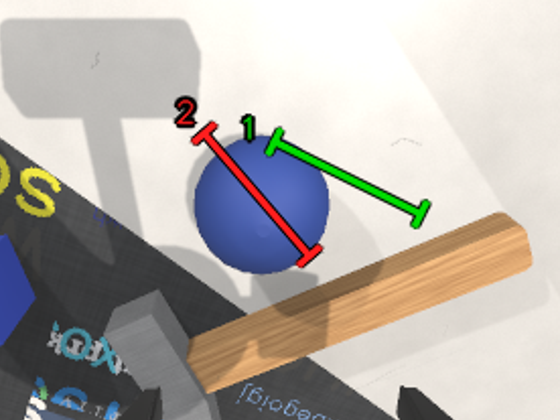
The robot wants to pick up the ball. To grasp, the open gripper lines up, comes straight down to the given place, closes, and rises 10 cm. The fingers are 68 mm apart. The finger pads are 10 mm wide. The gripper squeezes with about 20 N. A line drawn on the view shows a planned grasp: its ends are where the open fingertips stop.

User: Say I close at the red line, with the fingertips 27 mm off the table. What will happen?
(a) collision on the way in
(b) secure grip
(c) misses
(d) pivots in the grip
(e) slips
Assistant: b
